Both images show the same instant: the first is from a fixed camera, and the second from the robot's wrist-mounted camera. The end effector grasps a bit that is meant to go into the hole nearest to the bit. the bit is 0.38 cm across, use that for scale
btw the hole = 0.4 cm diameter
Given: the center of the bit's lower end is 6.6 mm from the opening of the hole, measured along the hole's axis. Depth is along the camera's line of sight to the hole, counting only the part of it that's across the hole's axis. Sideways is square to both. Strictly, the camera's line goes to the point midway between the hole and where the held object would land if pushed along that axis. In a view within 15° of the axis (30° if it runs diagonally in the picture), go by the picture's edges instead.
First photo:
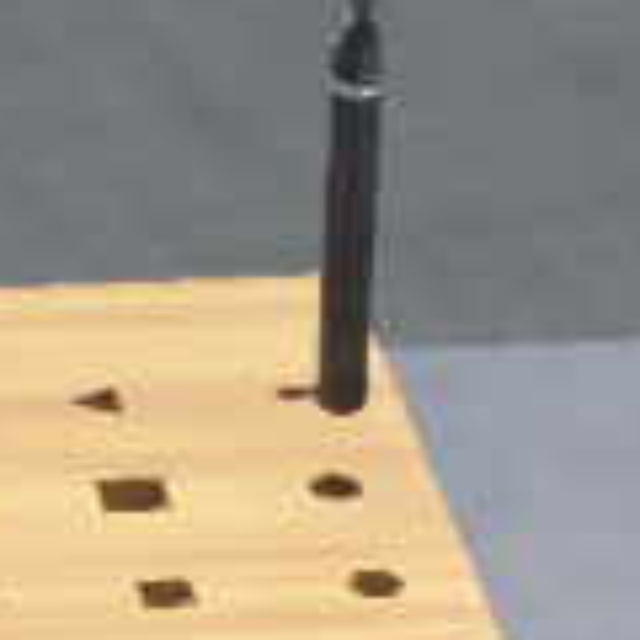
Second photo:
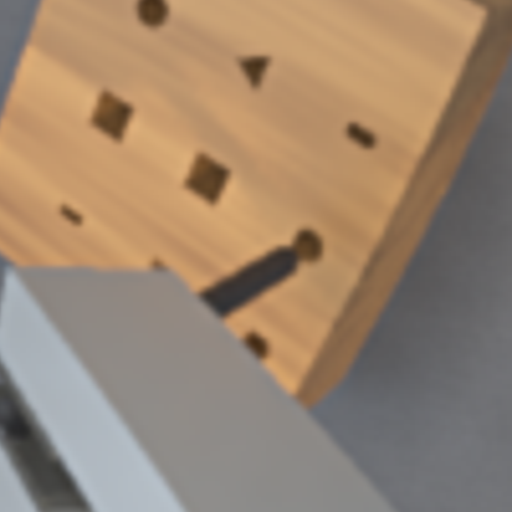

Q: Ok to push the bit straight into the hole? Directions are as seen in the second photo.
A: Yes. It's lined up and straight, so push it straight in.
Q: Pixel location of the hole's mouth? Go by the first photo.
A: (336, 485)
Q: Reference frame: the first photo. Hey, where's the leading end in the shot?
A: (340, 406)
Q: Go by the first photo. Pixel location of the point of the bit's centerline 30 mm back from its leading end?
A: (358, 36)
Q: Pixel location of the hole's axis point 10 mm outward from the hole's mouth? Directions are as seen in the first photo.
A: (342, 365)
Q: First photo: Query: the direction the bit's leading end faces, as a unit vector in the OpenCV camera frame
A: [0.01, 0.91, 0.40]
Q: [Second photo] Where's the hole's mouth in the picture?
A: (307, 246)
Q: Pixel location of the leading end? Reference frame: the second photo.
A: (285, 260)
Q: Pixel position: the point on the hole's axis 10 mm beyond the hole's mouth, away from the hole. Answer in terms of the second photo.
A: (274, 267)
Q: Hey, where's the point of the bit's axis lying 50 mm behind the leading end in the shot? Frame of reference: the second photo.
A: (48, 400)
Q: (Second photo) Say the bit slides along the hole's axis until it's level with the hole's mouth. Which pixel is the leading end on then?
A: (307, 247)
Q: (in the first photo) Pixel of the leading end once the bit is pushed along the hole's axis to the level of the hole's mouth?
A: (336, 485)
